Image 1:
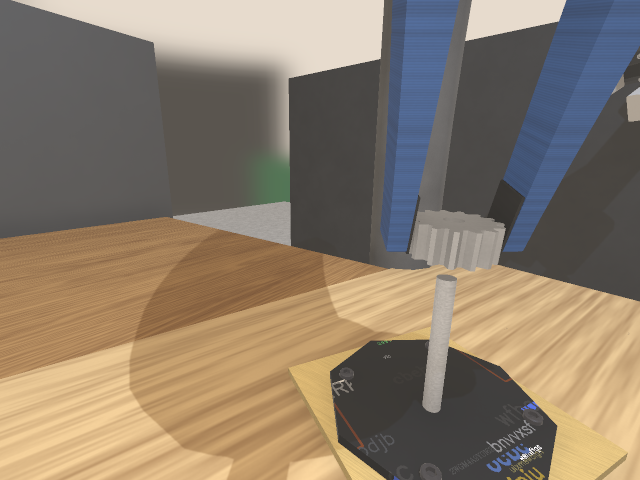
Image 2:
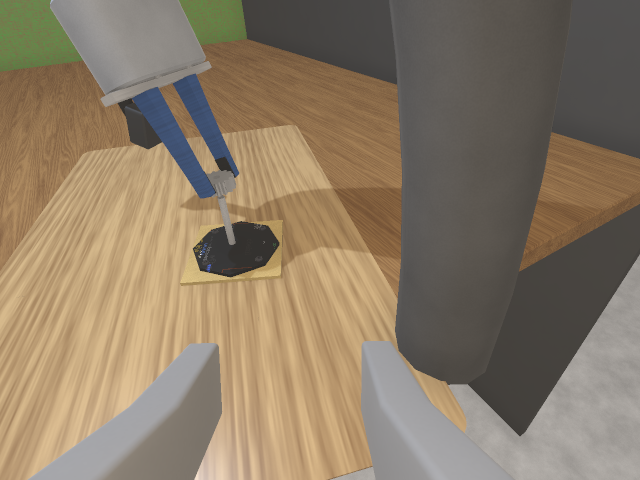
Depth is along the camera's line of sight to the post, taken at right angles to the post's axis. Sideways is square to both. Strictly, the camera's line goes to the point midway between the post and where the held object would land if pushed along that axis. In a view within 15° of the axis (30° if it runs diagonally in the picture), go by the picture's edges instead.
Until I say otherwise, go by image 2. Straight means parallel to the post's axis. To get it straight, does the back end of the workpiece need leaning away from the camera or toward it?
Toward the camera
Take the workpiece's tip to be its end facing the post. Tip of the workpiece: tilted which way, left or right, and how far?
4° to the right
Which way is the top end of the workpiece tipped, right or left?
It's tipped left.
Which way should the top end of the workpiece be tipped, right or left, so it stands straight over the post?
It should be tipped right.
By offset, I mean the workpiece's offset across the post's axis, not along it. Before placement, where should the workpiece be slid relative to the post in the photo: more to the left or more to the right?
It should be slid more to the left.
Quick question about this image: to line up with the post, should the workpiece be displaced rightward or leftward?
It should be displaced leftward.
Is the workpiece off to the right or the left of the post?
It's off to the right.
